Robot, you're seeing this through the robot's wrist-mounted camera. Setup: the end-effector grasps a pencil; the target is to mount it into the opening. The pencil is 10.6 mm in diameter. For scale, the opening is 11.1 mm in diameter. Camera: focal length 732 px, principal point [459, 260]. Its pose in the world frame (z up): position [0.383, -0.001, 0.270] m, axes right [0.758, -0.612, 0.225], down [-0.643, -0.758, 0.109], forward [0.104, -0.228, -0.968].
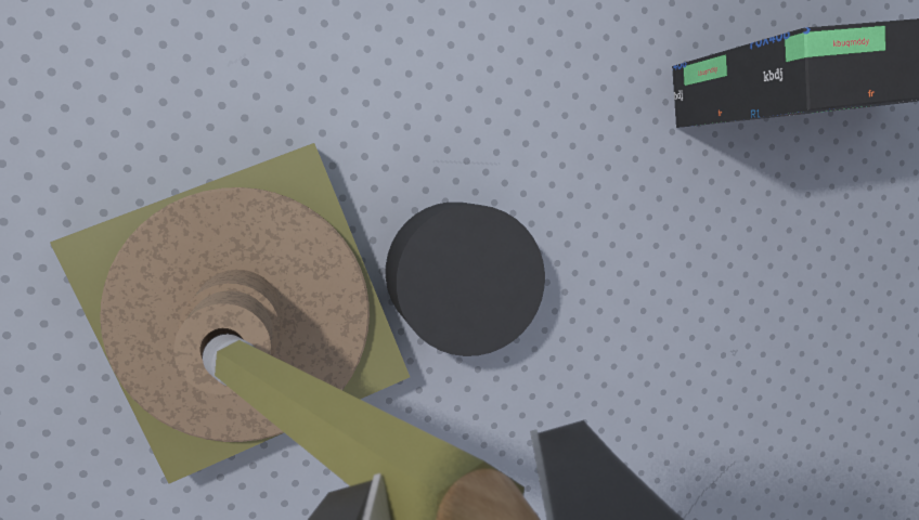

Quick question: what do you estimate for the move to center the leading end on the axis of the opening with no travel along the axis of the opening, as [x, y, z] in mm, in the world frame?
[-1.6, 0.3, 0.0]

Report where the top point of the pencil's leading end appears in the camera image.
[224, 338]

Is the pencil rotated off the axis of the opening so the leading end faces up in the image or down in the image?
down

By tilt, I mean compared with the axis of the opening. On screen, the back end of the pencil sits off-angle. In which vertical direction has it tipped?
Up

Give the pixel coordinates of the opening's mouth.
[223, 349]

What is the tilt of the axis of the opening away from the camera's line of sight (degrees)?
14

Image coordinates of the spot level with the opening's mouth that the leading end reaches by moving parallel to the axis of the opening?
[228, 346]

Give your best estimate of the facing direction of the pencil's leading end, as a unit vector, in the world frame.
[-0.26, 0.09, -0.96]

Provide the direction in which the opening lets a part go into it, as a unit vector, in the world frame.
[0.00, 0.00, -1.00]

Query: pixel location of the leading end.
[225, 356]

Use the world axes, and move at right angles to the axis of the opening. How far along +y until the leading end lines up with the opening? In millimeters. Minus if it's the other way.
0

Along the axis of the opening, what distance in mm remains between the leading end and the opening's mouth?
Unclear when looking along the axis: roughly 0 to 14 mm. A look from the side would settle it.
